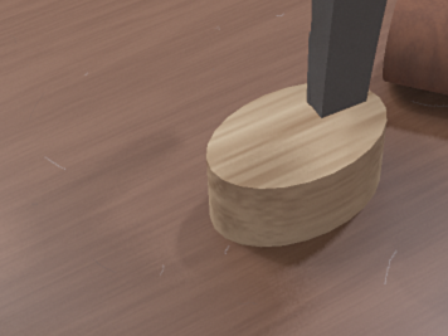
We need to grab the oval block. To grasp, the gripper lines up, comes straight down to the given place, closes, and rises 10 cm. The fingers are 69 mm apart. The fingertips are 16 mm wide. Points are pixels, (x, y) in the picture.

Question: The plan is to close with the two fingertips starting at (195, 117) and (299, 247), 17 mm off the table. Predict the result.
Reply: It's held firmly, and lifts cleanly.
